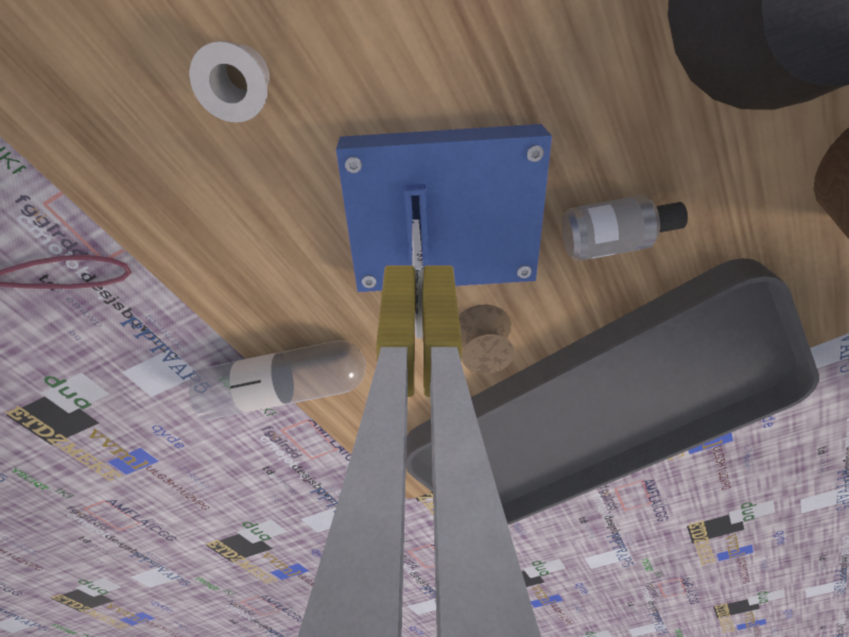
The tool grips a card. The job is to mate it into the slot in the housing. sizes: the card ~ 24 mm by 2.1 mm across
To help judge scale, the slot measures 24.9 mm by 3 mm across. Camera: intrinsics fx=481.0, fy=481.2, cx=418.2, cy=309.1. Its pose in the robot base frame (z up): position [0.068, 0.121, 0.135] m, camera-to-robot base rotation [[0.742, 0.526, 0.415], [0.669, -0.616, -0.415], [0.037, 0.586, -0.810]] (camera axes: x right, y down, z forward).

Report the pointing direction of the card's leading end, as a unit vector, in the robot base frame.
[0.01, -0.01, -1.00]

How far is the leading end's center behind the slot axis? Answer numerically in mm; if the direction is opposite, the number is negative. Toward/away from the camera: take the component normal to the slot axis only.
-0.1

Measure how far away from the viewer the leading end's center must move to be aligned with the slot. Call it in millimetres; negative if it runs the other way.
+0.1

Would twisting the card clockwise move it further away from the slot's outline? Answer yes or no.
Yes

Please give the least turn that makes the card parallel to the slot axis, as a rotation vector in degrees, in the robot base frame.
[1, 0, 0]
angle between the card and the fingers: 3 degrees

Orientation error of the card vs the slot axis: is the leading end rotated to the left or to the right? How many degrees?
0 degrees
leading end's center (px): (415, 252)
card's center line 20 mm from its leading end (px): (417, 283)
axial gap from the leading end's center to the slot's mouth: 18.5 mm

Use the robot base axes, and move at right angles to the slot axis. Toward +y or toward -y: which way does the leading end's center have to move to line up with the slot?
+y
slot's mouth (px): (417, 227)
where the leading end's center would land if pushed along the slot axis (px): (413, 227)

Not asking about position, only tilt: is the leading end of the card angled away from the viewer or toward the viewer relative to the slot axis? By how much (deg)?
away, 1 degree
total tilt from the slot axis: 1 degree
